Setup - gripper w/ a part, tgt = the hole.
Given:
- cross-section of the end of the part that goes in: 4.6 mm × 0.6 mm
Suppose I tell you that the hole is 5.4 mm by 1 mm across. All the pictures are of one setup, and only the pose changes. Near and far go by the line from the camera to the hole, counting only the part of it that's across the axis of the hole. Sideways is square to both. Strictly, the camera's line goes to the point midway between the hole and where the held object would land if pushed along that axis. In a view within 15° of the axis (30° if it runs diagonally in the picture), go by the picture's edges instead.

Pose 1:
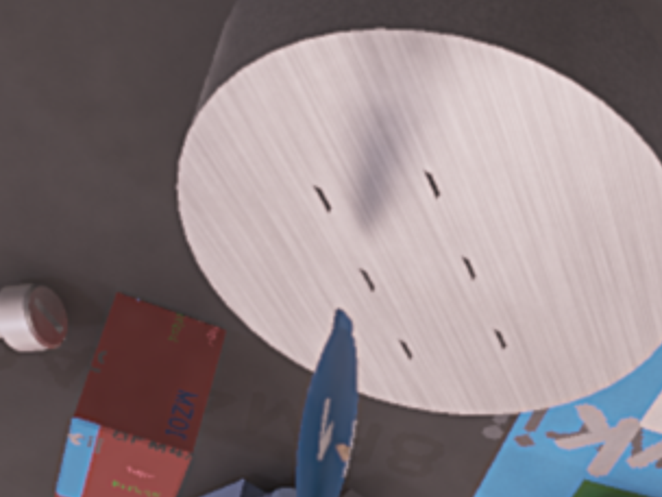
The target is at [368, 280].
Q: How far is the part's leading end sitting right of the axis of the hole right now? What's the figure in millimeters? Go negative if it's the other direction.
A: -2
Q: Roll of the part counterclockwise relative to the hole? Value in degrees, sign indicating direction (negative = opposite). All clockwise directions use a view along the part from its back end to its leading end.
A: 9
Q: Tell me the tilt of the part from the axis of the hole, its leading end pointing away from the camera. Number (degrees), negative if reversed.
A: 4
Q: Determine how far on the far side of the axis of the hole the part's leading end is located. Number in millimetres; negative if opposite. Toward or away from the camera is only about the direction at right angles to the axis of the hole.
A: -1

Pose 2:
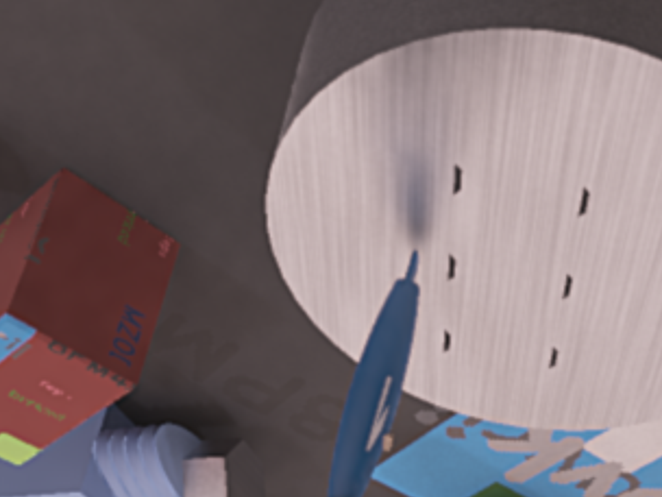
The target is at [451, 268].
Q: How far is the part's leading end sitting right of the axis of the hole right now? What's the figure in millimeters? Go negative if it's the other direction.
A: -5
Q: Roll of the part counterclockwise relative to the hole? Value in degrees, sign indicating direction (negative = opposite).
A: 1
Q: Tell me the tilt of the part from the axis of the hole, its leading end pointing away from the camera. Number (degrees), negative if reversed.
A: -14
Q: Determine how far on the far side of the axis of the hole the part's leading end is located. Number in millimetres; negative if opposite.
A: -1

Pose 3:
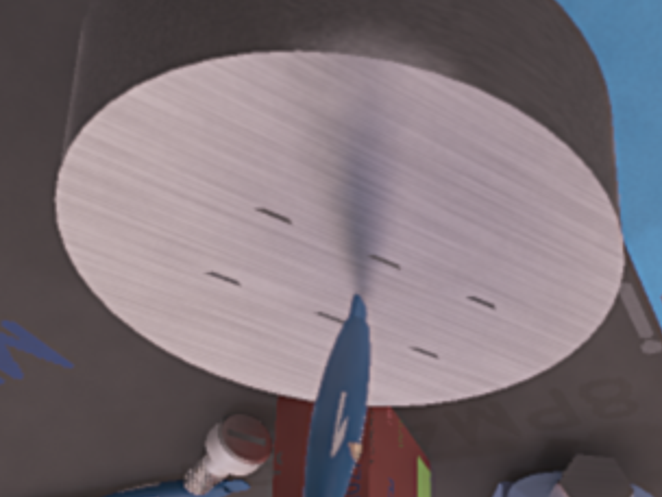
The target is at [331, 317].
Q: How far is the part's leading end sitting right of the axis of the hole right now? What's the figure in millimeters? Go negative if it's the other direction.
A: 4
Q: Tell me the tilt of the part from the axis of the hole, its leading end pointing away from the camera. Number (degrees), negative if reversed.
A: 6
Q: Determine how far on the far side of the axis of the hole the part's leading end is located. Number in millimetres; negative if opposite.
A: -5

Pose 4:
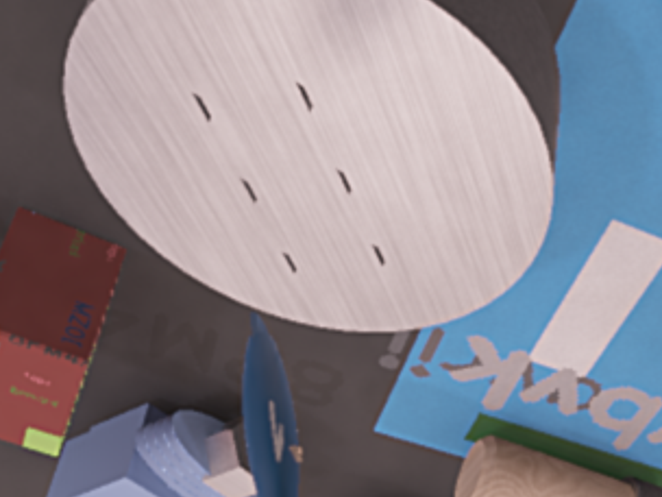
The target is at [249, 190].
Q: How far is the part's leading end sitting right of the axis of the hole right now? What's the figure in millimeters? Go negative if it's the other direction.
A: 6
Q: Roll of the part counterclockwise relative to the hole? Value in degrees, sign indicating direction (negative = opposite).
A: 3
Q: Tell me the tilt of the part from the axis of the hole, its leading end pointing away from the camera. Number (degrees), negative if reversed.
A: 9
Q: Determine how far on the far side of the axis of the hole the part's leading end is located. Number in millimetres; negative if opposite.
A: -8

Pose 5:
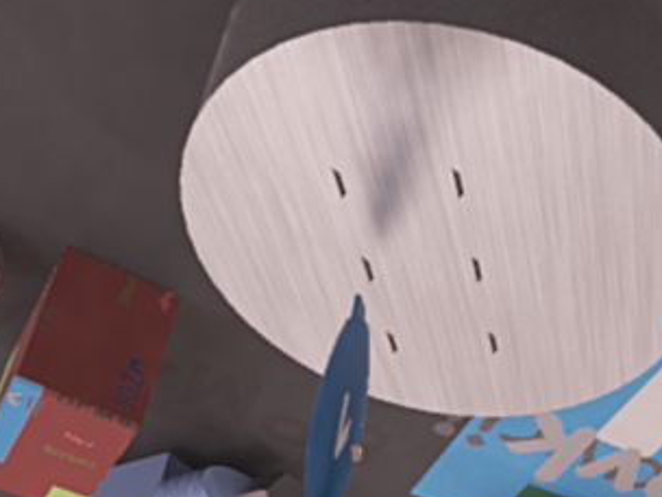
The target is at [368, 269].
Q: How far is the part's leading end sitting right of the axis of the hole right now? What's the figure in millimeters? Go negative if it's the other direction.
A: 0
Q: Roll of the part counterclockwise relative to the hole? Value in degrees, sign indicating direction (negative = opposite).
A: 0
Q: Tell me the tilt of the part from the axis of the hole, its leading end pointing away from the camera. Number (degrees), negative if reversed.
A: 0
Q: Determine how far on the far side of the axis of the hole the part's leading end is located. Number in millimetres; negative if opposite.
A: 0

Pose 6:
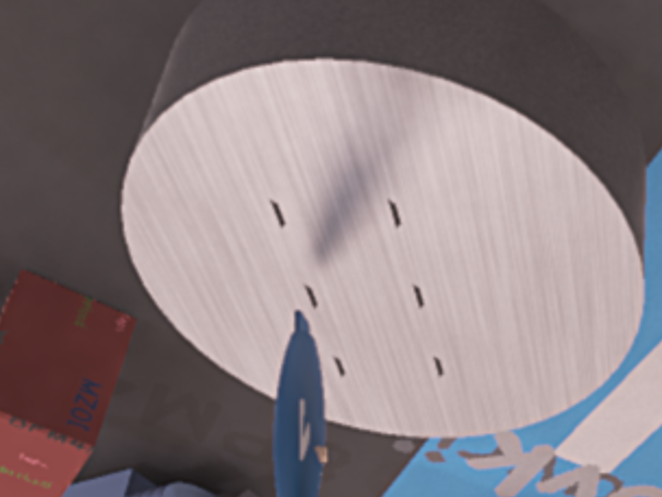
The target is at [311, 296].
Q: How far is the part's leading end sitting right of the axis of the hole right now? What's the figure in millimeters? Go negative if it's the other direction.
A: 0
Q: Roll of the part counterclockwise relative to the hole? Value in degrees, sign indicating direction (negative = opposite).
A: 9
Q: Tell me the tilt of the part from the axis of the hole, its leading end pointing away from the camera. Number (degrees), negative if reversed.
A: 7
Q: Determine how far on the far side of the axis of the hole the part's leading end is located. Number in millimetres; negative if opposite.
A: -1

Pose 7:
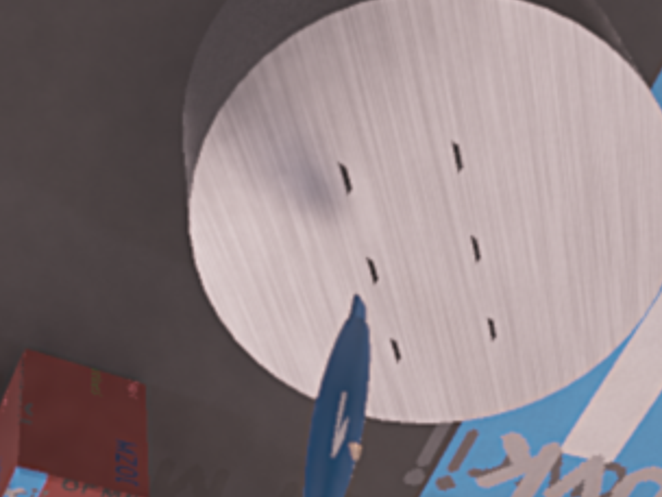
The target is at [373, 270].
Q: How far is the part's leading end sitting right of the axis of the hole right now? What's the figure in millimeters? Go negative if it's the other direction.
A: -3
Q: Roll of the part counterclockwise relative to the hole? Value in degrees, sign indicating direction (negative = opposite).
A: 7
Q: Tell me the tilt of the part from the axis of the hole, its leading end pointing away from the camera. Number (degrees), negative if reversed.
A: -9
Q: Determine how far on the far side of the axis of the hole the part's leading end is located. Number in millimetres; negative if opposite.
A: -3

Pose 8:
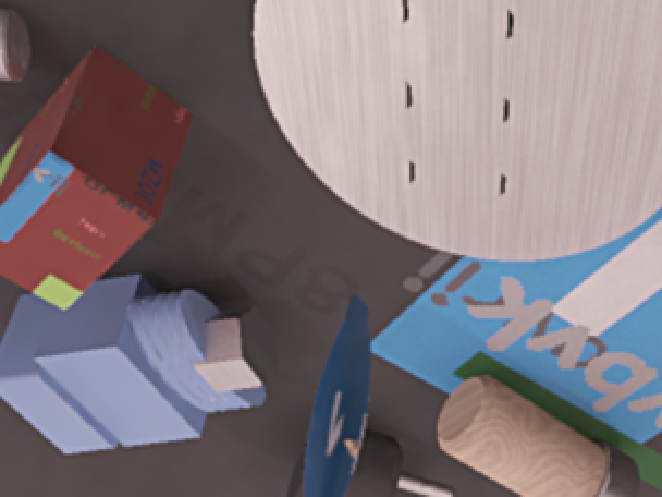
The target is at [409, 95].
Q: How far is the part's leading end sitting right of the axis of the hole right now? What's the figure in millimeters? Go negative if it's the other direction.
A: -1
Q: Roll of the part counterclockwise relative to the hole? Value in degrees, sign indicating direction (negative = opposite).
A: 28
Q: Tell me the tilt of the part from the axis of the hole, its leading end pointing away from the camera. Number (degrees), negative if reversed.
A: 0
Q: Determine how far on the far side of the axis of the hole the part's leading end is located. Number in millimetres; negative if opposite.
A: -1
